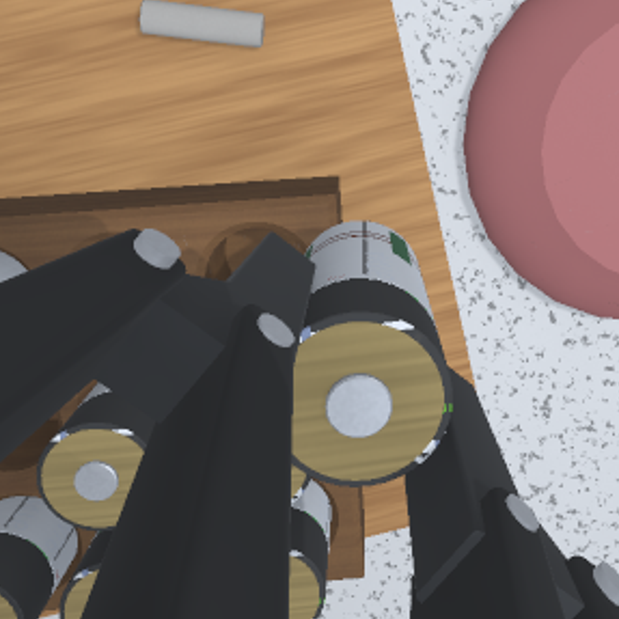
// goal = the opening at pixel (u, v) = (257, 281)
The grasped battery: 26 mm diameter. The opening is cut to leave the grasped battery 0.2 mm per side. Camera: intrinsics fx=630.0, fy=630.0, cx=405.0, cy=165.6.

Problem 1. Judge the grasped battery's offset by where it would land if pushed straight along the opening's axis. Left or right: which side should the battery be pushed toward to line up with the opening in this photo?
left
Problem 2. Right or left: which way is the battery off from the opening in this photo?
It's off to the right.
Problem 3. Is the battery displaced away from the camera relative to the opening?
No
